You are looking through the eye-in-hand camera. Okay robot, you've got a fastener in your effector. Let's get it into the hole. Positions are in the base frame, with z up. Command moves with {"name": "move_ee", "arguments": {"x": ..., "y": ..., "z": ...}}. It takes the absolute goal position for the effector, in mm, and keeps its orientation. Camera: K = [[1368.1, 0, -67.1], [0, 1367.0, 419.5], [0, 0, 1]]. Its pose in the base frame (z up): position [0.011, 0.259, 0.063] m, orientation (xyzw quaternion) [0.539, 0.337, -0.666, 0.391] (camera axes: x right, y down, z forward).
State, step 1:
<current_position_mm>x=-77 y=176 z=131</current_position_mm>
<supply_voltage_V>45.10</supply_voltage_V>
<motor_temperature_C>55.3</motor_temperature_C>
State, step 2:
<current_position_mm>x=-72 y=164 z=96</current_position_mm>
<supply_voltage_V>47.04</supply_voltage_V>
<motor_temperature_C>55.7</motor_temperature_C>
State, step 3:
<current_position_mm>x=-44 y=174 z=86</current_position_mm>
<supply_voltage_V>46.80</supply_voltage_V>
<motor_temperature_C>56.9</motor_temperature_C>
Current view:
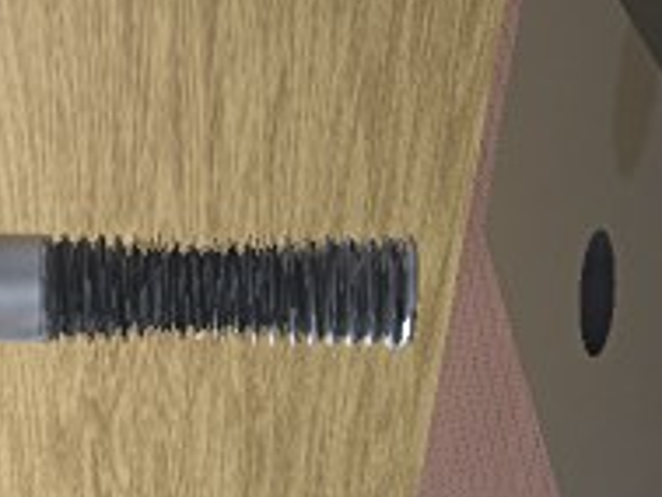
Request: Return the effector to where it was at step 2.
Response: {"name": "move_ee", "arguments": {"x": -72, "y": 164, "z": 96}}
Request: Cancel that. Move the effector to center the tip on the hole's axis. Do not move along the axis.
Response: {"name": "move_ee", "arguments": {"x": -44, "y": 174, "z": 86}}
